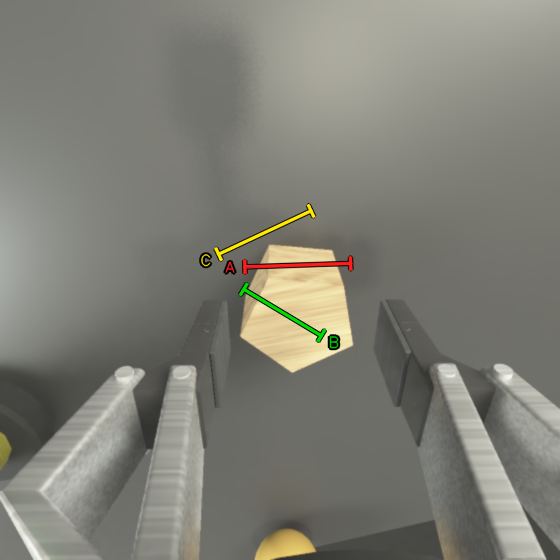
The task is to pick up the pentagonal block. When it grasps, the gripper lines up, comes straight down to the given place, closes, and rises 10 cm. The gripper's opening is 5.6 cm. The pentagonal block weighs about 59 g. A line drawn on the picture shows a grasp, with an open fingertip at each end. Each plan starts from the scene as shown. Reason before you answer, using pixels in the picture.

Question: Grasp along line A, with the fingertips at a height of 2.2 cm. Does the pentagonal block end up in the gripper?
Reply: Open fingertips: (244, 266) and (350, 263)
Way in: clear.
The fingers overlap it by 2.0 cm from their tips.
Width at the pads: 4.4 cm
Once gripped, the pads press on it about 20° from head-on.
Weight: about 59 g
Center of mass: (297, 303), 2.2 cm horizontally from the middle of where it's gripped
The pads can hold that.
Answer: Yes.

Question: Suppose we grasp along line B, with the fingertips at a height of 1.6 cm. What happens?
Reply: Open fingertips: (243, 289) and (321, 335)
Way in: clear.
The fingers overlap it by 2.7 cm from their tips.
Width at the pads: 5.2 cm
Once gripped, the pads press on it about 20° from head-on.
Weight: about 59 g
Center of mass: (297, 303), 1.3 cm horizontally from the middle of where it's gripped
The pads can hold that.
Answer: It's held firmly, and lifts cleanly.
